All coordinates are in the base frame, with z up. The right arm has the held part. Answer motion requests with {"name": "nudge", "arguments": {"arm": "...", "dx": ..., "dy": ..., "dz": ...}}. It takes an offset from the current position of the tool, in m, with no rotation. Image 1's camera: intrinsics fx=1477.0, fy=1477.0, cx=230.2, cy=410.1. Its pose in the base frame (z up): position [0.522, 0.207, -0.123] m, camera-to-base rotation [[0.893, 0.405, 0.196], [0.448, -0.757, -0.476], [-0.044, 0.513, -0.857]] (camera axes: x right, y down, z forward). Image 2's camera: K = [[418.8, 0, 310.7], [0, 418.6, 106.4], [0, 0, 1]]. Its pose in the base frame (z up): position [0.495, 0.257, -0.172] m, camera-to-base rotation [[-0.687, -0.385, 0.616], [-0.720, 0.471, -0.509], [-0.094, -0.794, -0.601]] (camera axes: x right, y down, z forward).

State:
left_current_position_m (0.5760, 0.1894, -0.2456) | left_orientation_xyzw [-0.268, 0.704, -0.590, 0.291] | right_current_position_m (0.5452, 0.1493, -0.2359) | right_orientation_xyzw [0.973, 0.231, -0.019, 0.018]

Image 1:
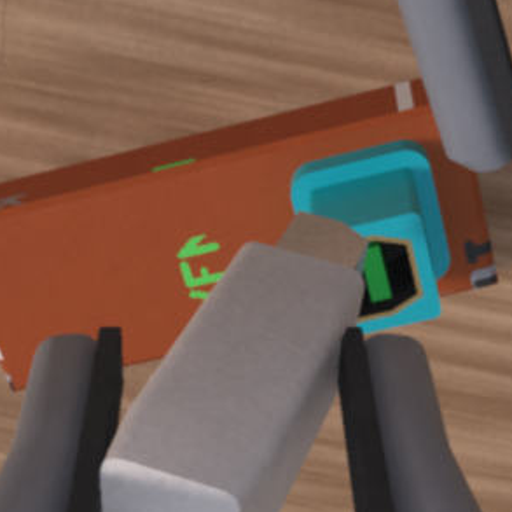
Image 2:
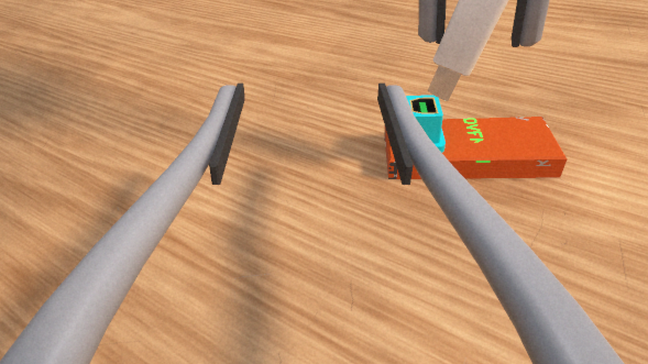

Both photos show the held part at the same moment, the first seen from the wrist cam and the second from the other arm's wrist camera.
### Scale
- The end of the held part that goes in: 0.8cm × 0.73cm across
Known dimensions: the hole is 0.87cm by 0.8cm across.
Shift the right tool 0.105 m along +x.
{"name": "nudge", "arguments": {"arm": "right", "dx": 0.1050, "dy": 0.0000, "dz": 0.0000}}

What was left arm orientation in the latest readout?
[-0.268, 0.704, -0.590, 0.291]
